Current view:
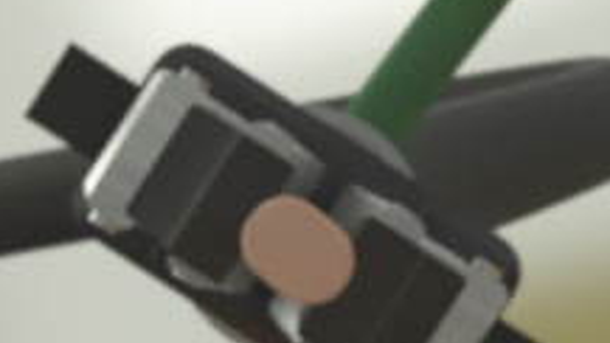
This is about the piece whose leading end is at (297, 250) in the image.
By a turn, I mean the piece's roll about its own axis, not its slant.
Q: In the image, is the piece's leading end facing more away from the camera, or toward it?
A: toward
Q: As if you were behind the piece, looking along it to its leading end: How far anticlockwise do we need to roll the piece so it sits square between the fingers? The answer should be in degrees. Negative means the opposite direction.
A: -6.6
